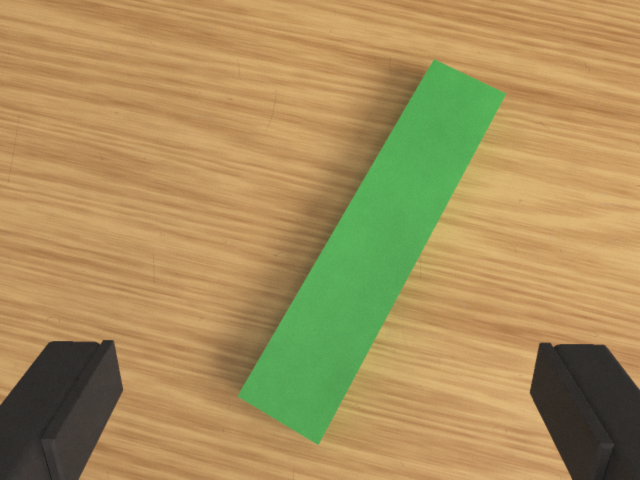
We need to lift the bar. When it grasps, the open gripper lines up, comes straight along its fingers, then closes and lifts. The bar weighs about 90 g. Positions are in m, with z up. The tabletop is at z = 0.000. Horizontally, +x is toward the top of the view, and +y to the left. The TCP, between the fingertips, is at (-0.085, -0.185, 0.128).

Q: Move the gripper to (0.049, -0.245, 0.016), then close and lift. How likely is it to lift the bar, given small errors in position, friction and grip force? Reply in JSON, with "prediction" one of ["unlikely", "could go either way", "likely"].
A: {"prediction": "could go either way"}
